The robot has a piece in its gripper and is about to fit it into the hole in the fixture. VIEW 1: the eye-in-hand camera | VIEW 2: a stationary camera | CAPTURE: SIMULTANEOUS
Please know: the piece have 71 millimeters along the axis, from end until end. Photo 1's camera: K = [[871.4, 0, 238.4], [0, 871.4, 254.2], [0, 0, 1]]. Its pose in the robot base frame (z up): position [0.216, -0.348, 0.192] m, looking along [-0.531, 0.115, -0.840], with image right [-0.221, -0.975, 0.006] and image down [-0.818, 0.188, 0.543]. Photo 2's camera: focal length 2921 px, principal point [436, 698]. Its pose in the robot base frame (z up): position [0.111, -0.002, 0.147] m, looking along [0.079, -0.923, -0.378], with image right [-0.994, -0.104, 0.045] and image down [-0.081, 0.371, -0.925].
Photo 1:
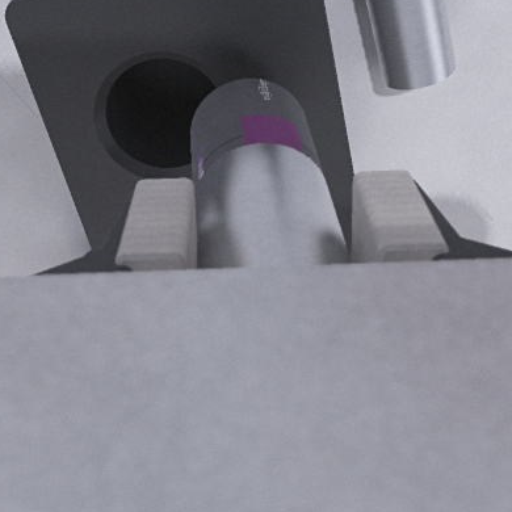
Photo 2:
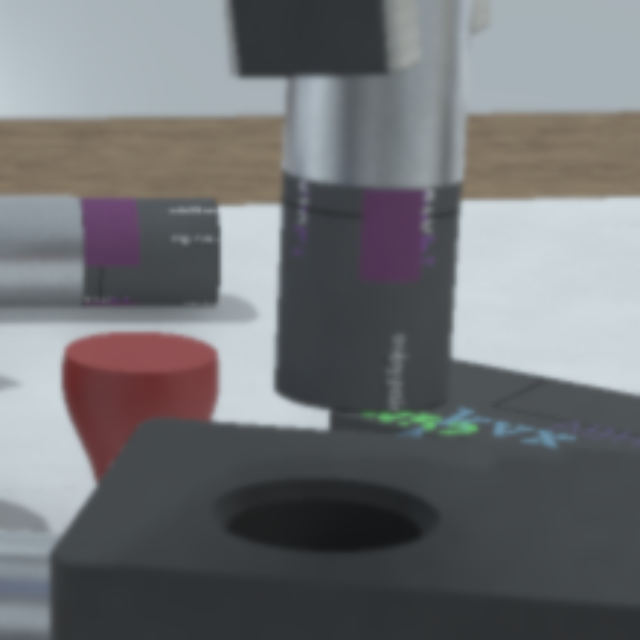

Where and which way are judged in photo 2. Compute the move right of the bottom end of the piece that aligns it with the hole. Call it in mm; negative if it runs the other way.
-4
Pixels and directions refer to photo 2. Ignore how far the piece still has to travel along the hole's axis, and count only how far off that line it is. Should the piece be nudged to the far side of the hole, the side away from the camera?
No
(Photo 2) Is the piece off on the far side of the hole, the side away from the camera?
Yes
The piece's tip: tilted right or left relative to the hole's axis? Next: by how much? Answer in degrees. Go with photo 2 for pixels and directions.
Left, 1°
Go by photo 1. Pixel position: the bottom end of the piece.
[248, 132]
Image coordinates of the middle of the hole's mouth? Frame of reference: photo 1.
[164, 119]
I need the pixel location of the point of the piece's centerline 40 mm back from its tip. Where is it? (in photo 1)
[269, 251]
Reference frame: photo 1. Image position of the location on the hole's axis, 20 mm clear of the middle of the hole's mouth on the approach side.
[156, 167]
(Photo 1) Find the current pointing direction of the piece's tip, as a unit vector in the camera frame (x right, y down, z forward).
[-0.06, -0.54, 0.84]
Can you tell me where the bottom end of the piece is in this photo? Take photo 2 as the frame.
[361, 395]
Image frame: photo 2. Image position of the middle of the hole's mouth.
[325, 514]
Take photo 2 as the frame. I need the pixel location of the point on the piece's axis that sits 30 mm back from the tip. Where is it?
[374, 142]
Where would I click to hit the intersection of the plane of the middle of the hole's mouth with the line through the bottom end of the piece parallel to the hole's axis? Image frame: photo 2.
[358, 473]
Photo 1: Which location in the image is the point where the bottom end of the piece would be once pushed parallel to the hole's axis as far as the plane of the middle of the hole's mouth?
[248, 110]
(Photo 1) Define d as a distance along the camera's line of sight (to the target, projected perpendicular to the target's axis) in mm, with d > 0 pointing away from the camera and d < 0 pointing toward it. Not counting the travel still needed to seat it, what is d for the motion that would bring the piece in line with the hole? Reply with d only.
3
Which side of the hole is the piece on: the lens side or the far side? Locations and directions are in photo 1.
the lens side
